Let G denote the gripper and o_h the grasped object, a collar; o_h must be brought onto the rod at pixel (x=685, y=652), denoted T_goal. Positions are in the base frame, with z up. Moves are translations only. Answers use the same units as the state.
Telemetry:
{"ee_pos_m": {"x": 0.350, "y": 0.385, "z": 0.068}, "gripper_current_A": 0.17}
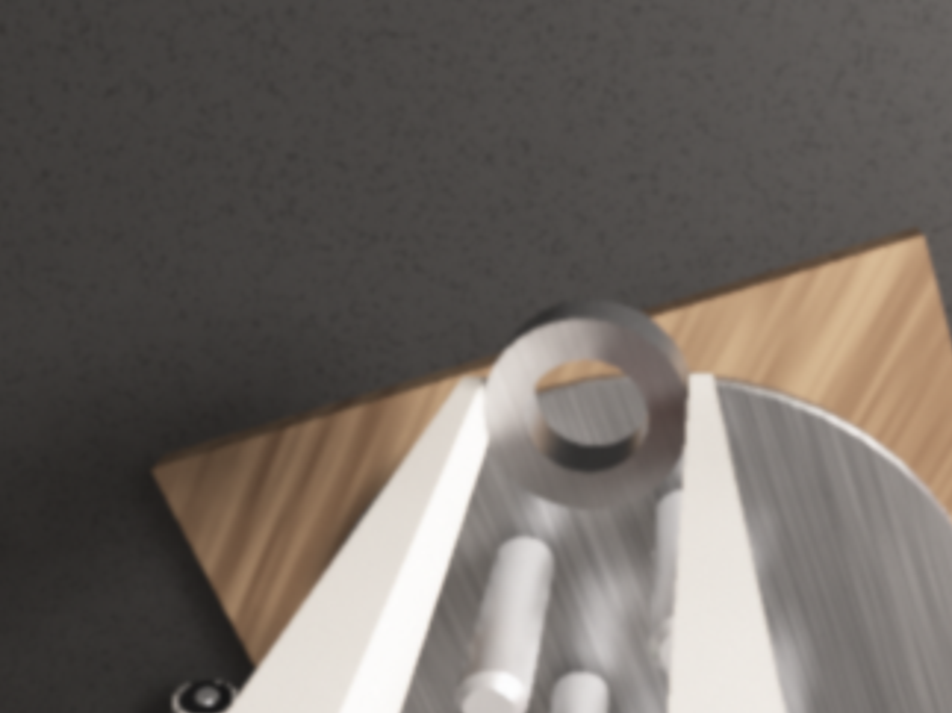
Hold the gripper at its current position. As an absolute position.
{"x": 0.350, "y": 0.385, "z": 0.068}
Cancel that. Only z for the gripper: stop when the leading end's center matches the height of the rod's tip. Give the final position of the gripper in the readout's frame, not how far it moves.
{"x": 0.350, "y": 0.385, "z": 0.067}
